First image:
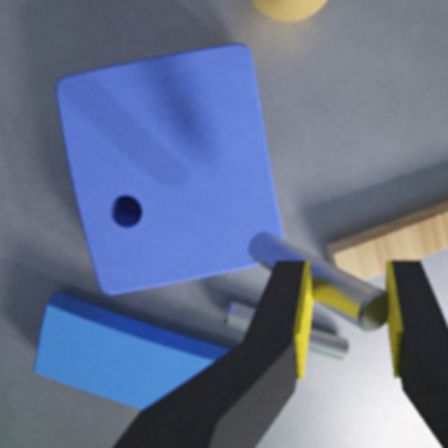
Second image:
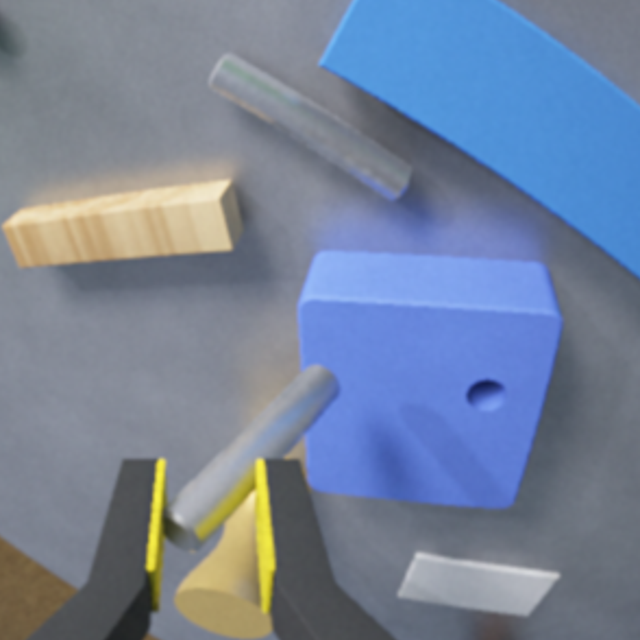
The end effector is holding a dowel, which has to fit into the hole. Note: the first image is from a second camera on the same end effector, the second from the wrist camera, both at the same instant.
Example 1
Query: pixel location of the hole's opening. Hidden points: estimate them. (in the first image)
(126, 211)
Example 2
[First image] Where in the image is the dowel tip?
(261, 246)
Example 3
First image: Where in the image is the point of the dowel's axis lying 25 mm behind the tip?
(309, 274)
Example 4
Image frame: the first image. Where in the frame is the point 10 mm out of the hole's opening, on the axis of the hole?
(121, 218)
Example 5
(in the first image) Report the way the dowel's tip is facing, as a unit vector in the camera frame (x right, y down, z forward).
[-0.58, -0.13, 0.81]
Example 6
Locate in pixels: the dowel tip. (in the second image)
(323, 381)
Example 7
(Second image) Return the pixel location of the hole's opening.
(486, 395)
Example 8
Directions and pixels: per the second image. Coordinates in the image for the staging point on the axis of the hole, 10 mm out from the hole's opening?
(487, 424)
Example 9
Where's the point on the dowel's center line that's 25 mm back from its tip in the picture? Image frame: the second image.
(259, 449)
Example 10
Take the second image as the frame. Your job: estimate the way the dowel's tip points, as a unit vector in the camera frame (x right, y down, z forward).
[0.60, -0.45, 0.66]
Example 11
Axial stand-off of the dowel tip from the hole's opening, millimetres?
16 mm
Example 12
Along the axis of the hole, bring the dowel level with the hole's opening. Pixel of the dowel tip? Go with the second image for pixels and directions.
(334, 336)
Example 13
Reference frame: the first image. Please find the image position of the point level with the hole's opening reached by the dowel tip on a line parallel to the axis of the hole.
(255, 232)
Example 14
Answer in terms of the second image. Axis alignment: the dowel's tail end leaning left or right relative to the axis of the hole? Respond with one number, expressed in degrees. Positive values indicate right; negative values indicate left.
-19
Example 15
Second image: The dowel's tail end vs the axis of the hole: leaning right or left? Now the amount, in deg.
19 deg left
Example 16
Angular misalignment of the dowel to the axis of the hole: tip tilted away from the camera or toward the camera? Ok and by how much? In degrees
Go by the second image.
5 deg away
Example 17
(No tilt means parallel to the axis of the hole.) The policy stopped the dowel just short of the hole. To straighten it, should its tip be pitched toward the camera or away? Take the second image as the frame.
Its tip should be pitched toward the camera.
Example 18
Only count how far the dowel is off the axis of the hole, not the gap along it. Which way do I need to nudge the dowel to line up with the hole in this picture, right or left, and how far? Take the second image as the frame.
Right, 38 mm
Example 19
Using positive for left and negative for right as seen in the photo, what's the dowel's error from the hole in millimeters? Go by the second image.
+38 mm
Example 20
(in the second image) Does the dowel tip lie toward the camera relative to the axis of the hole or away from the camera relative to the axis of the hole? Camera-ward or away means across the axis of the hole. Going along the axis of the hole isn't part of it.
Toward
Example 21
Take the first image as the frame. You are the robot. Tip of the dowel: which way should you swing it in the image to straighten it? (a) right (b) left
a
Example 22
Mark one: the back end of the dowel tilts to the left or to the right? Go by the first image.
right
